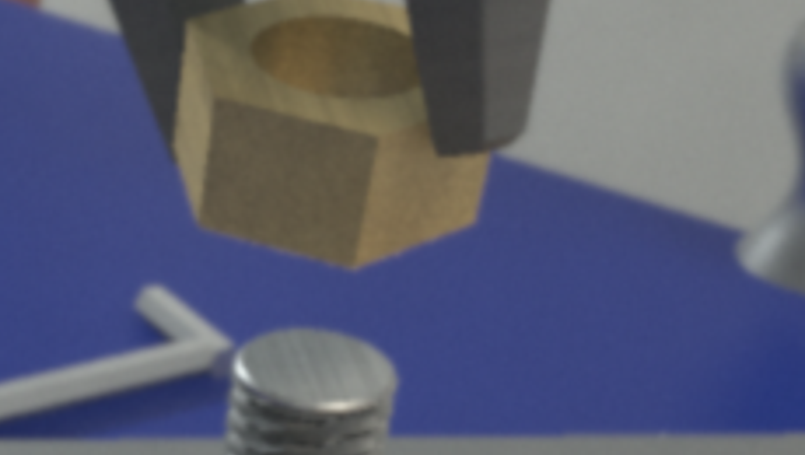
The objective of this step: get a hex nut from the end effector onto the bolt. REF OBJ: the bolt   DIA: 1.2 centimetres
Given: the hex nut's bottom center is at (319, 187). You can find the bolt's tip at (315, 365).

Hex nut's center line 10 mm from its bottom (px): (341, 58)

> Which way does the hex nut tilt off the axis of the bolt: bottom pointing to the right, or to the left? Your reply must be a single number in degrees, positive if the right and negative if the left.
-1.6

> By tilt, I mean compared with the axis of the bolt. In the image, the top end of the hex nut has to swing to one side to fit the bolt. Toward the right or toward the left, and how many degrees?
Toward the left, 1.6°
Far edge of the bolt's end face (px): (320, 328)
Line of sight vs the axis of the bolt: 61.3°
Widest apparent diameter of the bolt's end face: 160 px
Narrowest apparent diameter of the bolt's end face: 75 px

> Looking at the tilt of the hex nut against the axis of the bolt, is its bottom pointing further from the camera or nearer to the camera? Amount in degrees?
Further, 6.0°

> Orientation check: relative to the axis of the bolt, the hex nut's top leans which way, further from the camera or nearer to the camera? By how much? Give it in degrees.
Nearer, 6.0°
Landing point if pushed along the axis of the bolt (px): (297, 339)

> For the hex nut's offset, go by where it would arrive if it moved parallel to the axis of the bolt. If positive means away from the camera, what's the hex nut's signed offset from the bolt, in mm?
+3.5 mm
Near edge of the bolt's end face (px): (310, 403)
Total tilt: 6.2°
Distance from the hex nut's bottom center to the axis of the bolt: 3.8 mm
